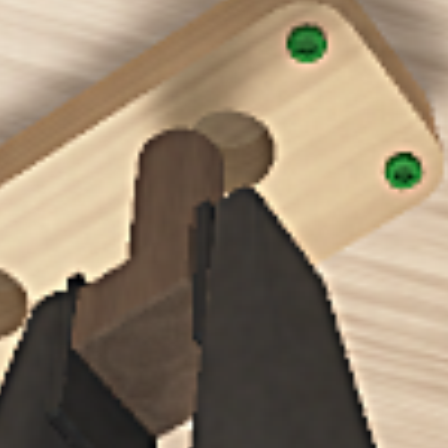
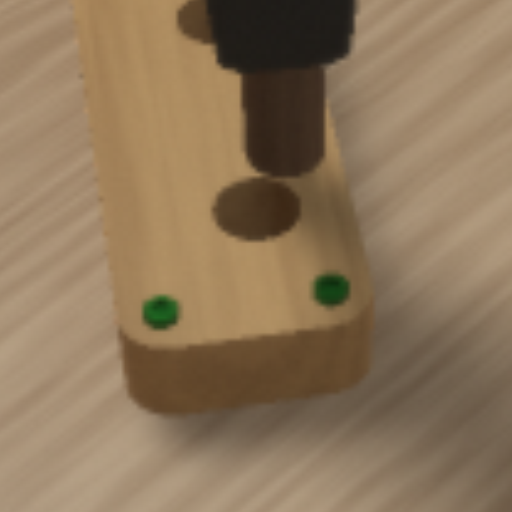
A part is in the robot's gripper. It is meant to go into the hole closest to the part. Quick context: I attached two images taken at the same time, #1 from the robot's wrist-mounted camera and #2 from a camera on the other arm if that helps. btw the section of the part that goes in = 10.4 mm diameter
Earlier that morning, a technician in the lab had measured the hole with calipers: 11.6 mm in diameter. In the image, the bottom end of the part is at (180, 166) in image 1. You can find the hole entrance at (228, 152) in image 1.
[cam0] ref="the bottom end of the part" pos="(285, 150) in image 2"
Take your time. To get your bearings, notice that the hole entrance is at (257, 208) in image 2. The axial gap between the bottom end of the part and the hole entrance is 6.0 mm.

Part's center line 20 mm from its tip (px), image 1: (175, 257)
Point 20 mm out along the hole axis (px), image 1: (229, 238)
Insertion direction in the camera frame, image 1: [0.00, -0.42, 0.91]
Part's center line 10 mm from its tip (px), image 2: (282, 92)
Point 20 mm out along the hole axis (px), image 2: (250, 94)
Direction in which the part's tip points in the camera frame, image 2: [-0.01, 0.67, 0.75]
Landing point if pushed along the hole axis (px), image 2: (286, 183)
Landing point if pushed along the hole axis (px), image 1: (181, 142)
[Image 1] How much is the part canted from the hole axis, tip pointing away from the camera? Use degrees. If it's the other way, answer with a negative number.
0
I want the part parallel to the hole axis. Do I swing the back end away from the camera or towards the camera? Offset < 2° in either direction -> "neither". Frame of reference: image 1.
neither
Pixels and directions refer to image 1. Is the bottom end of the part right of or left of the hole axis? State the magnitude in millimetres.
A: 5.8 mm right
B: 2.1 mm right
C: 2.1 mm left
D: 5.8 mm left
D
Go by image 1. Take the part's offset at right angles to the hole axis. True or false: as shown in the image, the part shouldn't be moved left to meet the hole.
True
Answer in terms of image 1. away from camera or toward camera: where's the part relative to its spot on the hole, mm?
toward camera, 1.2 mm
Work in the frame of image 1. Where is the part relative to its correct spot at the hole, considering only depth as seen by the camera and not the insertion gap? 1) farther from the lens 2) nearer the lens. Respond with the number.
2
